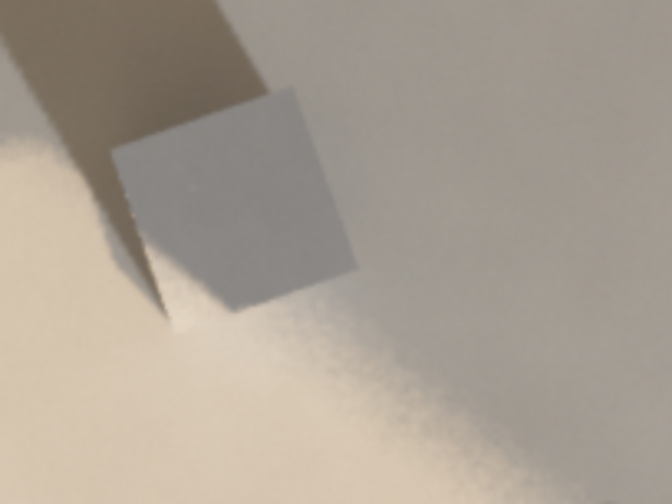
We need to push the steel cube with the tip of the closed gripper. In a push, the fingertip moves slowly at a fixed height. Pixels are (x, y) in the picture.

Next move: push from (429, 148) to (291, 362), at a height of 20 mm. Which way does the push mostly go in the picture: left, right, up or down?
down

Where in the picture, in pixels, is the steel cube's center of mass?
(228, 210)

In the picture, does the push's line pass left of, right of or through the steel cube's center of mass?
Right of it

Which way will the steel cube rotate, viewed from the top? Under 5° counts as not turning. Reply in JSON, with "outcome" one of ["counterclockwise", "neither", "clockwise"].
{"outcome": "clockwise"}
